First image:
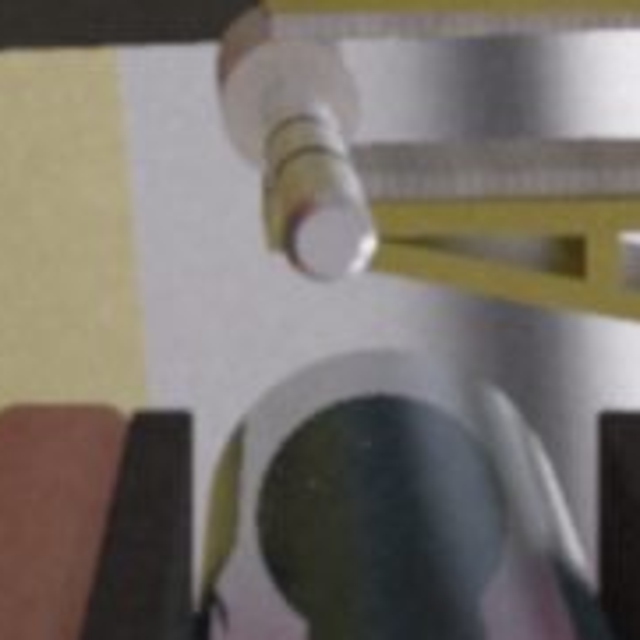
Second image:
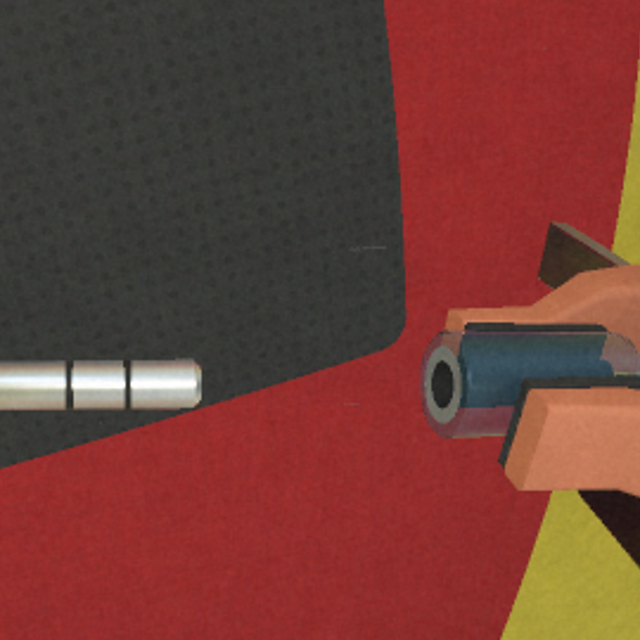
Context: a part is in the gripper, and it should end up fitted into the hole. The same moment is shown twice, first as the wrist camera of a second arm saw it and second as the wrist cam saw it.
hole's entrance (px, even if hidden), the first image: (381, 520)
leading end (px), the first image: (329, 241)
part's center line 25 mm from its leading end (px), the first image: (296, 126)
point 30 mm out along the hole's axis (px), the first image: (351, 269)
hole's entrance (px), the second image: (442, 384)
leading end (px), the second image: (199, 383)
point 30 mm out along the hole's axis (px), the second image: (241, 388)
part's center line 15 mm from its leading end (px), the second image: (85, 384)
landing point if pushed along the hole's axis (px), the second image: (439, 380)
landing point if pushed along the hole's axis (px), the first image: (353, 522)

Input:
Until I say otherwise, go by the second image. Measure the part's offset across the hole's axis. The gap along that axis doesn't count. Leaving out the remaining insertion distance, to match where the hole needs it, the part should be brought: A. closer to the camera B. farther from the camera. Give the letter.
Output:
A

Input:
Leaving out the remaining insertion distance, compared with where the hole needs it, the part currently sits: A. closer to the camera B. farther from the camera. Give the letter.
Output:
B

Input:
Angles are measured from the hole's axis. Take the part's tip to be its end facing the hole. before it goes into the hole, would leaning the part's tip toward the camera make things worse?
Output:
yes

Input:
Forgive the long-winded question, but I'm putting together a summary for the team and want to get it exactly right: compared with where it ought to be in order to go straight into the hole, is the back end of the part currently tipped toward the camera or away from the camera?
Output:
Away

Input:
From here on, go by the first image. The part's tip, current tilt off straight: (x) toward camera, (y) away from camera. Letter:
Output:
y

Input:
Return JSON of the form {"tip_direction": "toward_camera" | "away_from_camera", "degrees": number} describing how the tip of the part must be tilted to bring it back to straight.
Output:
{"tip_direction": "toward_camera", "degrees": 3.2}
